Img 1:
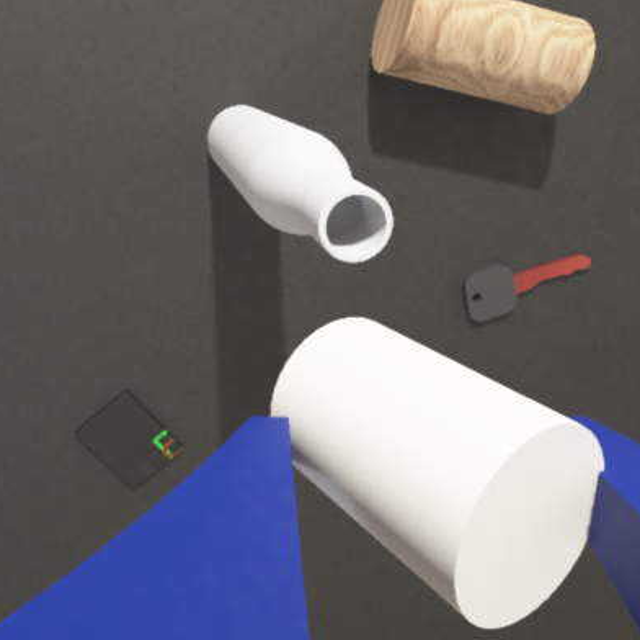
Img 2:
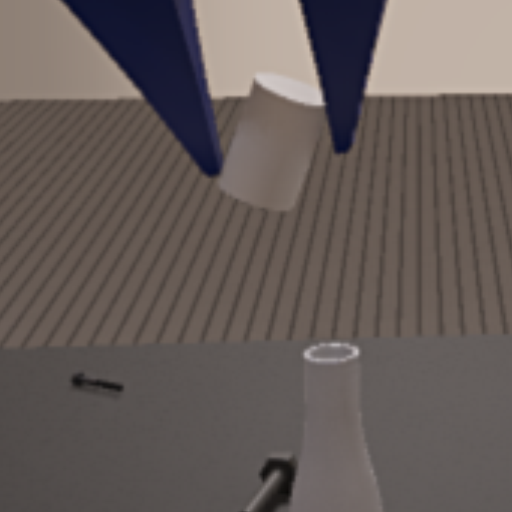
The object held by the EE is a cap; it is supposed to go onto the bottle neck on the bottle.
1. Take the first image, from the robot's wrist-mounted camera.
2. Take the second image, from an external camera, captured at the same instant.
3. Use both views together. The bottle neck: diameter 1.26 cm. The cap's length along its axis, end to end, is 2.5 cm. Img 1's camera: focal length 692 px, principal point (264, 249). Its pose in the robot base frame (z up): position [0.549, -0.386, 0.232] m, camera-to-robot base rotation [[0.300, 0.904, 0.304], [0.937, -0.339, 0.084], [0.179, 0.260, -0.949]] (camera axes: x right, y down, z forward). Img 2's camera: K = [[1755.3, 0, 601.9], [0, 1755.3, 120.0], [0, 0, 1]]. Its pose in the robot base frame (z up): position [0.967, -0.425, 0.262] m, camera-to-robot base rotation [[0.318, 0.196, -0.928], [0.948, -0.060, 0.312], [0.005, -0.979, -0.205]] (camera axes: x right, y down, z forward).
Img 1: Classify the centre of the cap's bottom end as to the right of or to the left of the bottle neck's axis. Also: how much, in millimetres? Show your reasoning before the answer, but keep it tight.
Leading end at (337, 393), bottle neck at (356, 225)
Gap along the axis ≈ 39.6 mm
Pushed straight on, it lands at (269, 282)
Its miss has a component of 86.1 px to the left
Scale that way ≈ 6.0 px/mm
Offset = 86.1 / 6.0 = 14.4 mm
=> 14.4 mm left

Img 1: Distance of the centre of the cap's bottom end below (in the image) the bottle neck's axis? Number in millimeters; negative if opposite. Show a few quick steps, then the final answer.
Leading end at (337, 393), bottle neck at (356, 225)
Gap along the axis ≈ 39.6 mm
Pushed straight on, it lands at (269, 282)
Its miss has a component of 52.2 px toward the bottom of the picture
Scale that way ≈ 5.95 px/mm
Offset = 52.2 / 5.95 = 8.8 mm
=> 8.8

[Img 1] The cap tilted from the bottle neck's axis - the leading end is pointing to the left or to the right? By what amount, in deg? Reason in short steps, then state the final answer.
Leading end at (337, 393)
20 mm back along its center line: (481, 491)
If it were straight, that would be at (406, 507)
The difference has a component of 82.7 px to the right
At about 11.47 px/mm, that's 82.7 / 11.47 = 7.2 mm
Its back end leans asin(7.2 / 20) = 21° that way, so its leading end points to the left
=> 21° left
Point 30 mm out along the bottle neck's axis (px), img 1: (431, 281)
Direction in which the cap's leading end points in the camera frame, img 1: [-0.52, -0.24, 0.82]
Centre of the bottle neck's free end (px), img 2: (331, 352)
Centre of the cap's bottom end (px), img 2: (255, 194)
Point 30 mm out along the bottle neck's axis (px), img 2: (327, 226)
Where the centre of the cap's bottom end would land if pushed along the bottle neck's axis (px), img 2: (261, 365)
